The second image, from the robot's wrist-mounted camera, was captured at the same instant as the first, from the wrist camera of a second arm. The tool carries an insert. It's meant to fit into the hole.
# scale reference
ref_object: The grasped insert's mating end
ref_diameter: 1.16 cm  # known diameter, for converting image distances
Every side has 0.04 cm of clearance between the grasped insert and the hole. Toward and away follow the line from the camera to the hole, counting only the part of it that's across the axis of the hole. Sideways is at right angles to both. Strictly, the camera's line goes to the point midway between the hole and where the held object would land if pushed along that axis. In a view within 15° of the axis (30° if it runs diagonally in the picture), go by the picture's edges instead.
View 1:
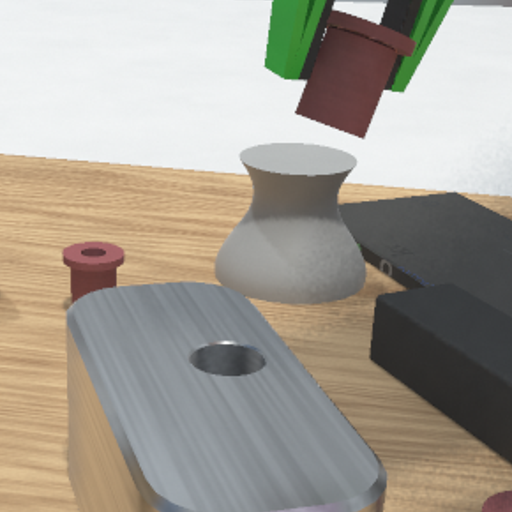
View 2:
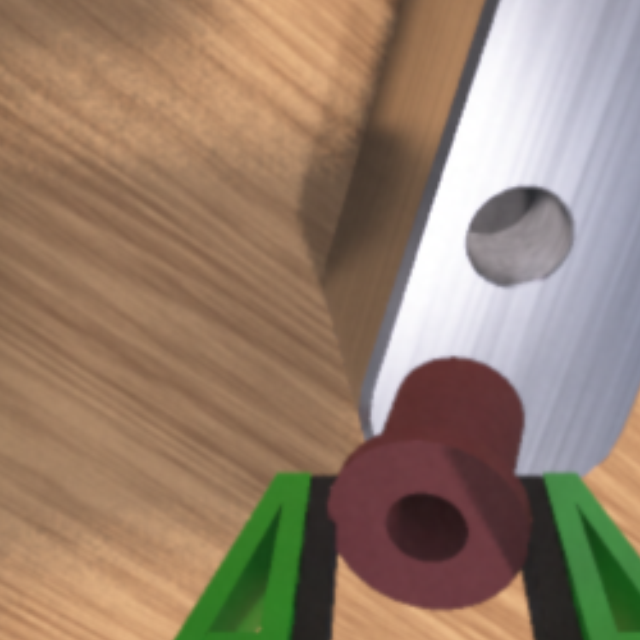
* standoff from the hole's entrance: 37 mm
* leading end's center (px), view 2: (458, 414)
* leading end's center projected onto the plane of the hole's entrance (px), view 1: (311, 343)

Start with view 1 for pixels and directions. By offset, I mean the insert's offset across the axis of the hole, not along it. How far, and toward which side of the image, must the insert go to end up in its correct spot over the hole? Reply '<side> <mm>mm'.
left 14mm

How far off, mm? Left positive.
-14 mm
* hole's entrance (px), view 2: (520, 237)

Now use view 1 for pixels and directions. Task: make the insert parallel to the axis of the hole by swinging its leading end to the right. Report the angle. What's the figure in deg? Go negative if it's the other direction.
17

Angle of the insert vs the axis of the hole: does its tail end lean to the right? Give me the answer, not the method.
yes
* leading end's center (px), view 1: (329, 126)
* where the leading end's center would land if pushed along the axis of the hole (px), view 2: (385, 233)

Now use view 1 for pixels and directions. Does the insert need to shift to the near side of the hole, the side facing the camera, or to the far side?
near

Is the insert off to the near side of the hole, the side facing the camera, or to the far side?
far
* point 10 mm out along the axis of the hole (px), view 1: (230, 302)
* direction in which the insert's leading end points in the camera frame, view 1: [-0.34, 0.91, 0.23]
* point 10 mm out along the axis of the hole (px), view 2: (544, 276)

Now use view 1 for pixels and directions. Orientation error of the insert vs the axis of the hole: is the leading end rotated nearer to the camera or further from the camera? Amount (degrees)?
13 degrees nearer
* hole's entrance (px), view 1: (227, 358)
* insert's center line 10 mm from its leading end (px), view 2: (439, 481)

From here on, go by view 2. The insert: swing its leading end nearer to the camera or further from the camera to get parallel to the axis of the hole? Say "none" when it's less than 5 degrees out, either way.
nearer

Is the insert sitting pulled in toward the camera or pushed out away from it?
Pulled in toward the camera, 9 mm.

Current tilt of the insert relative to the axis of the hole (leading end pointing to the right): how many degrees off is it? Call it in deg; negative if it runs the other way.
19

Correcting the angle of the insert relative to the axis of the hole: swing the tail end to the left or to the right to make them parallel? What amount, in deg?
19 degrees right
